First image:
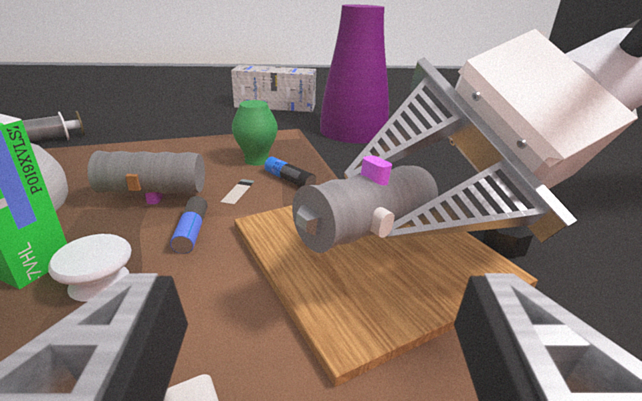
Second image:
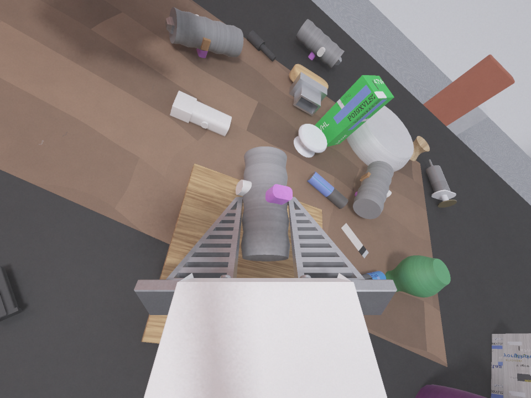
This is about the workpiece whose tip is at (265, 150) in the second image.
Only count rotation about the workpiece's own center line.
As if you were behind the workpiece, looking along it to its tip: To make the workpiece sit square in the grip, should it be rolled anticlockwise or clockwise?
Anticlockwise
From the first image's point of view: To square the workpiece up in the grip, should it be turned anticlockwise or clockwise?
Clockwise
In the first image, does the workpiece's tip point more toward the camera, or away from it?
Toward
